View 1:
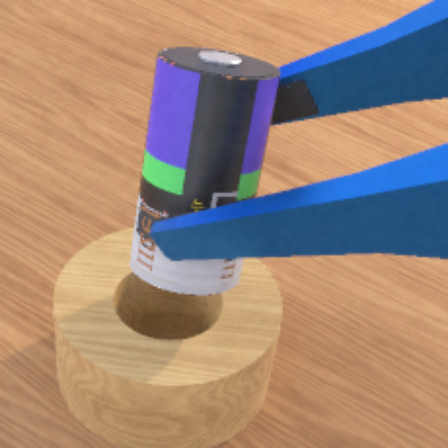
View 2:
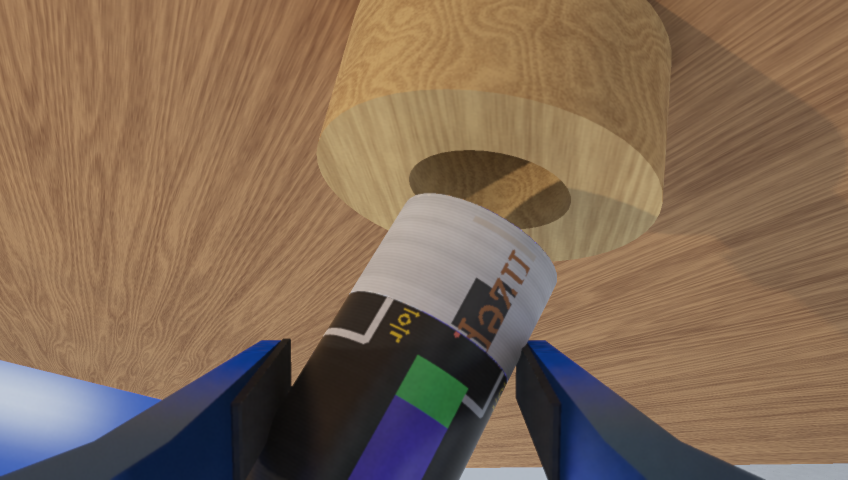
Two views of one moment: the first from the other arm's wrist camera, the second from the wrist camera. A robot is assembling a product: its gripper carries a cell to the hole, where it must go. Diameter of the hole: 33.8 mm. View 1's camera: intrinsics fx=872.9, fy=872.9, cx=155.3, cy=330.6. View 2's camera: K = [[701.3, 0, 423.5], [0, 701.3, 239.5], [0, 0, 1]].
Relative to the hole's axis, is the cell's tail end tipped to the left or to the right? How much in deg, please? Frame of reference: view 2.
18° left
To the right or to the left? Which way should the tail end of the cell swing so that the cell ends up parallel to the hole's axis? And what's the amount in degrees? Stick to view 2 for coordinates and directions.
18° right
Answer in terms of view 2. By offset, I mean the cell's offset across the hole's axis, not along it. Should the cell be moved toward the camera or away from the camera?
away from the camera
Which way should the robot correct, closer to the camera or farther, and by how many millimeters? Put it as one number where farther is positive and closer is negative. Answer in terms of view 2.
+4.3 mm
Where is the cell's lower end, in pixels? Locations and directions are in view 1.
(184, 270)
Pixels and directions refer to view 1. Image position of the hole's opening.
(168, 300)
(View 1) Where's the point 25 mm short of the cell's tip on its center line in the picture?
(197, 190)
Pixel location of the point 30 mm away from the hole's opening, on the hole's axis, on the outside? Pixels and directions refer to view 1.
(173, 224)
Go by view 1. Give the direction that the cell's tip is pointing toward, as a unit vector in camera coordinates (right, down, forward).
[-0.13, 0.86, 0.48]
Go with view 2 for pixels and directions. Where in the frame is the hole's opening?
(488, 193)
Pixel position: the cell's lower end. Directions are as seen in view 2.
(479, 245)
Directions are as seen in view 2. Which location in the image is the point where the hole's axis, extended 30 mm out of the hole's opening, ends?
(464, 331)
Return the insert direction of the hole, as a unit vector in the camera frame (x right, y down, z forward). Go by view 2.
[0.19, -0.90, 0.39]
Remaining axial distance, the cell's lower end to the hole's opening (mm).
13.7 mm
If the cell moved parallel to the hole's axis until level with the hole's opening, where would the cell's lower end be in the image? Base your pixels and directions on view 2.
(489, 183)
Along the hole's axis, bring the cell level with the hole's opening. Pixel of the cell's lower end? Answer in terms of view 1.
(181, 303)
